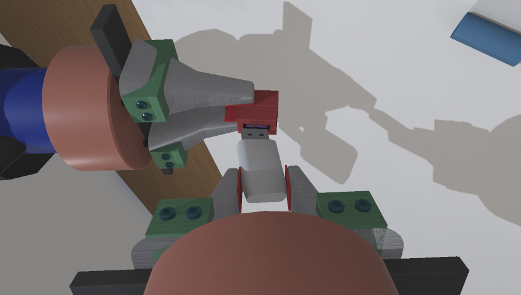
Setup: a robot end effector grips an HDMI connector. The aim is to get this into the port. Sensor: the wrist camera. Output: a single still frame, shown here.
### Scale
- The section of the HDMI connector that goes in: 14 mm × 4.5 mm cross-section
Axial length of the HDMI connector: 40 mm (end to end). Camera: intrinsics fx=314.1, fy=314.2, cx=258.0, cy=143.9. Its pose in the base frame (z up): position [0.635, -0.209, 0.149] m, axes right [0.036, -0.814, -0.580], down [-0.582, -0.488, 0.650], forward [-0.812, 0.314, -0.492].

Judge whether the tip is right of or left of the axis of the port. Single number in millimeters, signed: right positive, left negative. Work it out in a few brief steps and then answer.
Tip at (253, 131), port at (256, 127)
Gap along the axis ≈ 1.8 mm
Pushed straight in, it lands at (253, 128)
Its miss has a component of 2.6 px left
Scale that way ≈ 1.87 px/mm
Offset = 2.6 / 1.87 = 1.4 mm
Answer: -1.4
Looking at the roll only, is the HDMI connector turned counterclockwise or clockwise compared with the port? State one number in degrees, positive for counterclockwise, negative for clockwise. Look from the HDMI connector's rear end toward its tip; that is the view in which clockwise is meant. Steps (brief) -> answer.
Across its tip, its midline runs from (240, 130) to (266, 131)
Matched to the port, that would run from (240, 133) to (266, 129)
So it's rolled about 15° clockwise
Answer: -15
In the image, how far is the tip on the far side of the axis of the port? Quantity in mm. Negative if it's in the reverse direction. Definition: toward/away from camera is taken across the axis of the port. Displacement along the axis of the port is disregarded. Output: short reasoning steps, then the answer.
Tip at (253, 131), port at (256, 127)
Gap along the axis ≈ 1.8 mm
Pushed straight in, it lands at (253, 128)
Its miss has a component of 1.4 px farther from the camera
Scale that way ≈ 1.21 px/mm
Offset = 1.4 / 1.21 = 1.2 mm
Answer: 1.2
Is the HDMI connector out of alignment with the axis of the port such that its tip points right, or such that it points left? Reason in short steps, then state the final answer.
Tip at (253, 131)
30 mm back along its center line: (263, 179)
If it were straight, that would be at (247, 179)
The difference has a component of 15.4 px right
At about 2.11 px/mm, that's 15.4 / 2.11 = 7.3 mm
Its rear end leans asin(7.3 / 30) = 14° that way, so its tip points left
Answer: Left
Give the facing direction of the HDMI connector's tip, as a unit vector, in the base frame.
[-0.04, 0.70, -0.71]
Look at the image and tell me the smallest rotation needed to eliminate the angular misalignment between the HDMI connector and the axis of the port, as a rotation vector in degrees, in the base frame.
[-14, -1, 0]
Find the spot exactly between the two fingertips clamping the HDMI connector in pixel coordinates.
(263, 177)
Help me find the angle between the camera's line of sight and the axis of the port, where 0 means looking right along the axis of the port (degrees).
50°
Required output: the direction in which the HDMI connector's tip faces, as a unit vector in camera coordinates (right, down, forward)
[-0.16, -0.78, 0.60]
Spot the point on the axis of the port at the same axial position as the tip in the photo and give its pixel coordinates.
(256, 130)
